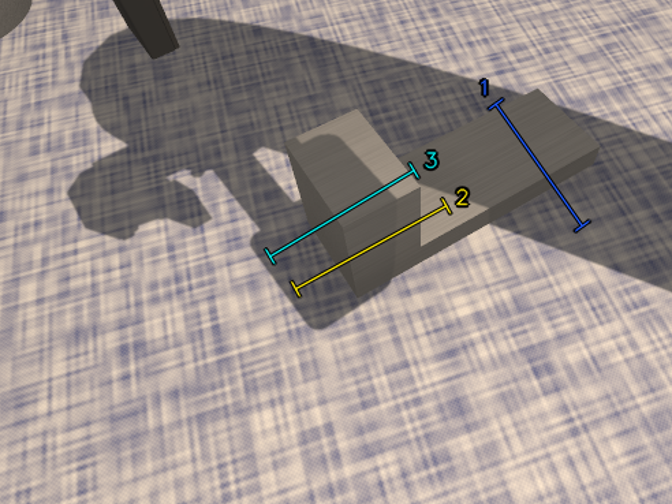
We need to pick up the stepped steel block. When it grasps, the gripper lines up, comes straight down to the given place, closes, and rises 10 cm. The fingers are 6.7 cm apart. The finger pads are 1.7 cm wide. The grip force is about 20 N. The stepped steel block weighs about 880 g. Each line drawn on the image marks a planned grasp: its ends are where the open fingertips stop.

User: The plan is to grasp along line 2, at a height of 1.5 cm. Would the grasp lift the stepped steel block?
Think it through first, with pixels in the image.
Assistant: Open fingertips: [295, 288] and [446, 205]
Way in: clear.
The fingers overlap it by 3.6 cm from their tips.
Width at the pads: 2.9 cm
Once gripped, the pads press on it head-on.
Weight: about 880 g
Center of mass: [416, 189], 3.0 cm horizontally from the middle of where it's gripped
The pads can hold that.
Answer: Yes.
